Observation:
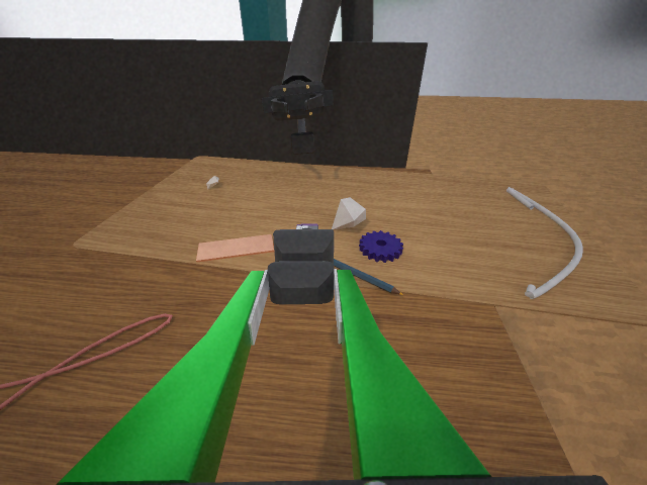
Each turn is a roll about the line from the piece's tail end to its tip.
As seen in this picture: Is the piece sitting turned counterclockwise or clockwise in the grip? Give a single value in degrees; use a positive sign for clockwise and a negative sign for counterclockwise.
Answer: 0
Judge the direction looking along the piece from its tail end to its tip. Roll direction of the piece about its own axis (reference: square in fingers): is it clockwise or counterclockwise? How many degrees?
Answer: 0°
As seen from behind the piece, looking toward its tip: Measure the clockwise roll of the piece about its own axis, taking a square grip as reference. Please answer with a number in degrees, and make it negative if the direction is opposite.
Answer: 0
